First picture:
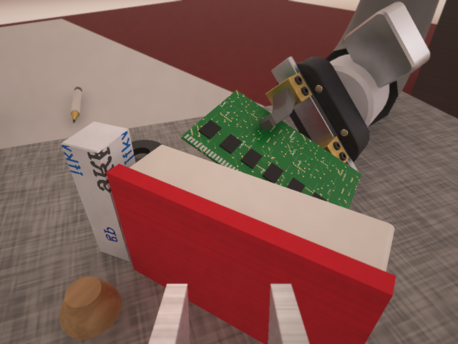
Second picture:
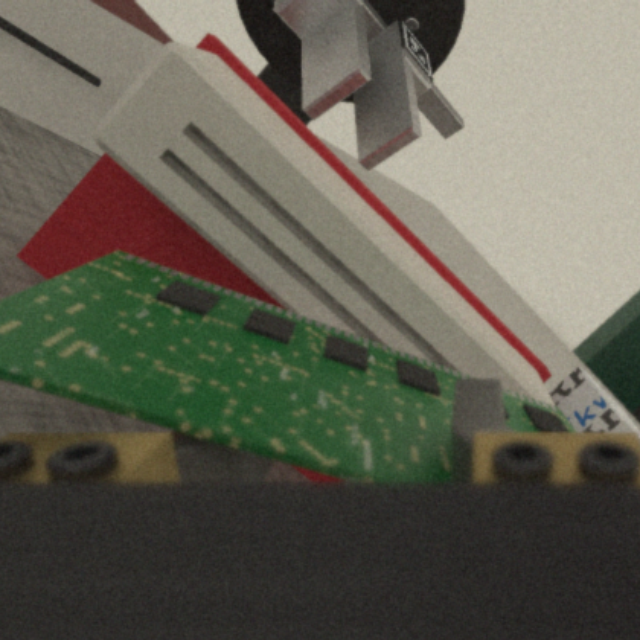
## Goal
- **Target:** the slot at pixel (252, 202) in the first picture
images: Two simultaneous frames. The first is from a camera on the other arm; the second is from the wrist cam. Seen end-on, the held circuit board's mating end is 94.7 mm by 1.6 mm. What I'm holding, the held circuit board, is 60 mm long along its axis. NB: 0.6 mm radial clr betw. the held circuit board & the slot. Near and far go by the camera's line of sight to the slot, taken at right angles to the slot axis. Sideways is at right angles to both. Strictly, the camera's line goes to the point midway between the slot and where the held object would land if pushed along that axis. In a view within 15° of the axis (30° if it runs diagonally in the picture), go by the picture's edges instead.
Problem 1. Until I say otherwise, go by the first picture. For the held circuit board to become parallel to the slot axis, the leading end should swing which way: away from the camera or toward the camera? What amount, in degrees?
Toward, 3.4°

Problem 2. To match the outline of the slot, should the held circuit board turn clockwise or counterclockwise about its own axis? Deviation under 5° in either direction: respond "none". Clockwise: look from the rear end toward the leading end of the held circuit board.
Clockwise

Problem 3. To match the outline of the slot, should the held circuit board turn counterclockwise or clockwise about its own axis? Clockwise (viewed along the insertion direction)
Clockwise

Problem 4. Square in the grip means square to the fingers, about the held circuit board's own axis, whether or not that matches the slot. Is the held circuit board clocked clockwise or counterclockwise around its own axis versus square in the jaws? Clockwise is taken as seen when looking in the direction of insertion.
Clockwise
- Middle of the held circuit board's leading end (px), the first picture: (254, 189)
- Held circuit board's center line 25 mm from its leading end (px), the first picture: (274, 162)
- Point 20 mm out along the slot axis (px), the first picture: (269, 180)
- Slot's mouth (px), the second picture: (348, 318)
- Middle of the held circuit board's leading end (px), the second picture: (358, 339)
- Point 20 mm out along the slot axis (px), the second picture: (341, 349)
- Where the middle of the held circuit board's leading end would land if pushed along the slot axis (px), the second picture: (360, 326)
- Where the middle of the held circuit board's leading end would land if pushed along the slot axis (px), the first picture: (247, 200)

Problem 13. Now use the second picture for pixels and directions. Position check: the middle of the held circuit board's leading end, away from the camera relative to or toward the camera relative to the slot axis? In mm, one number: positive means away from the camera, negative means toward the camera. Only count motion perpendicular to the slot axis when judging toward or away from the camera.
1.2

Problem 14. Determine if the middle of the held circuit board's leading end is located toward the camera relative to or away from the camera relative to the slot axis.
Away
